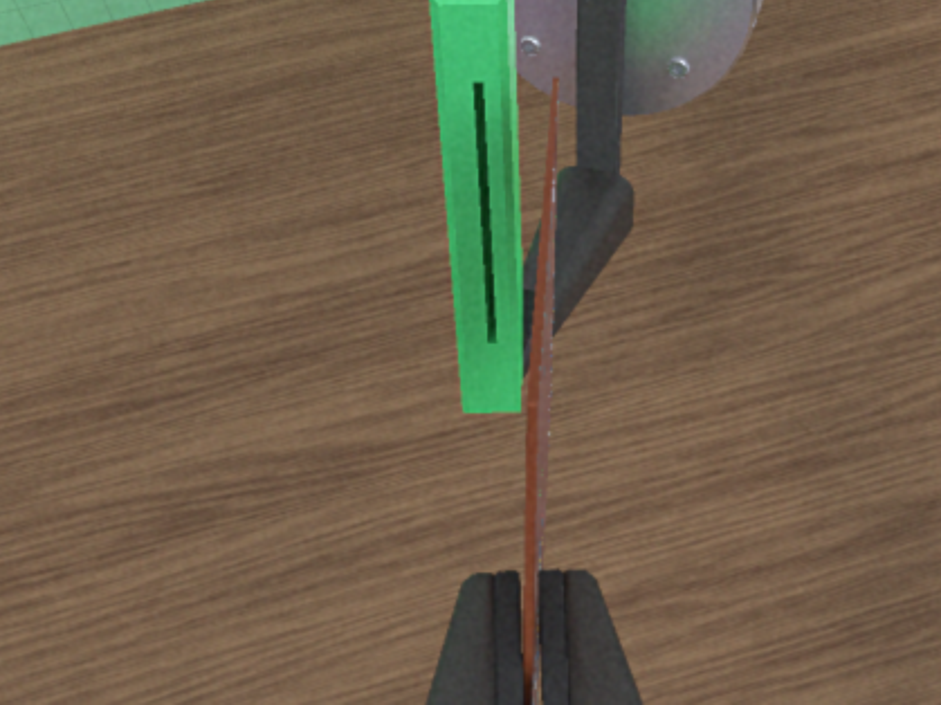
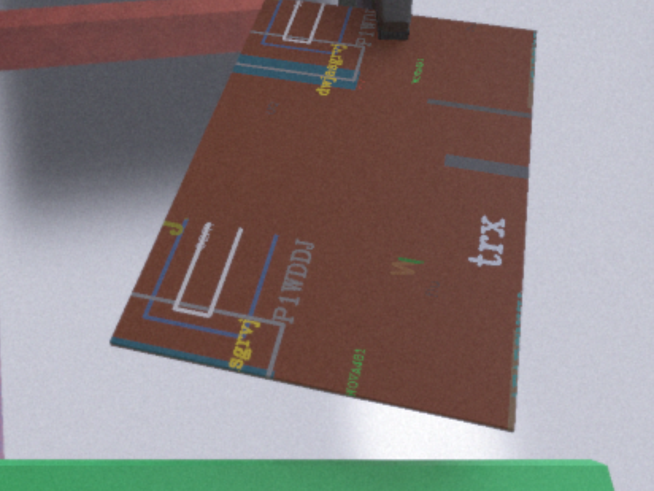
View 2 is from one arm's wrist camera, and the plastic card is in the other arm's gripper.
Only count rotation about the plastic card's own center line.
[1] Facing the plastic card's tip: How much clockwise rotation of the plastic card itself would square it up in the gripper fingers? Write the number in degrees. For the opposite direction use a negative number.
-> +2
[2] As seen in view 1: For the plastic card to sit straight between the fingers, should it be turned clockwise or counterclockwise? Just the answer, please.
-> counterclockwise
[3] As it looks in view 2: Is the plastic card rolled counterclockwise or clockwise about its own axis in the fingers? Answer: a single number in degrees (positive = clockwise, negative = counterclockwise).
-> -2
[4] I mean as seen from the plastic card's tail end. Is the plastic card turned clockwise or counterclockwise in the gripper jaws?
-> clockwise
